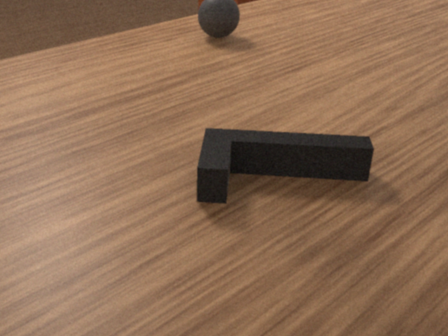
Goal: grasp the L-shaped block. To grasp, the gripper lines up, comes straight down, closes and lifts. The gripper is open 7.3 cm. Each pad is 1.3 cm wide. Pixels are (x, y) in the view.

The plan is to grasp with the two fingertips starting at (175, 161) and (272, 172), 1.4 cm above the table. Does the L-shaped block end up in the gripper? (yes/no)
yes
